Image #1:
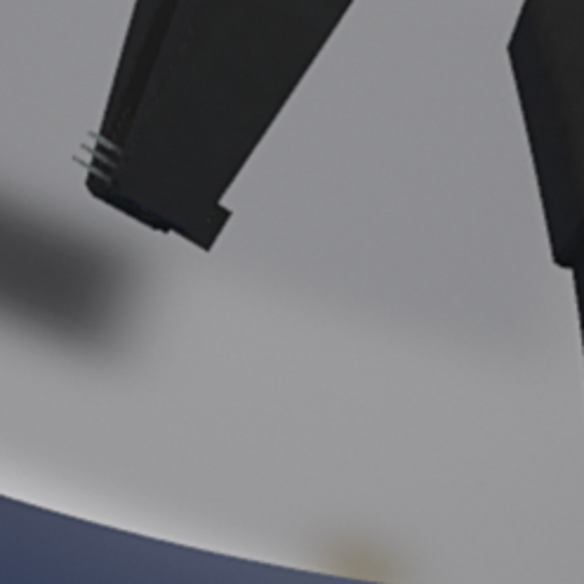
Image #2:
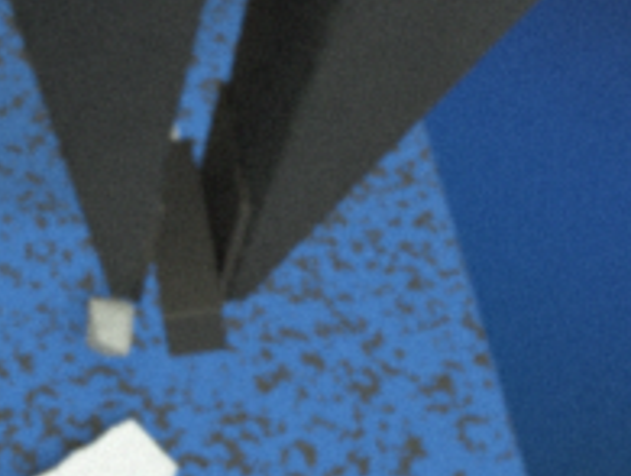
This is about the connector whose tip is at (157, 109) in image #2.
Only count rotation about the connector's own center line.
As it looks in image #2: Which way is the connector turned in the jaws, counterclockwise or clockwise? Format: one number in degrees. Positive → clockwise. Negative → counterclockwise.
-13.3
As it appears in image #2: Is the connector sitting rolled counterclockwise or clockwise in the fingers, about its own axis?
Counterclockwise
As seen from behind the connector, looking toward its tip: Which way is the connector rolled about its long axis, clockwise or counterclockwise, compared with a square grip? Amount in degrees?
13.3° counterclockwise
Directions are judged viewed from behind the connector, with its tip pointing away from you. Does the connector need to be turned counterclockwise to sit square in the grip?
No
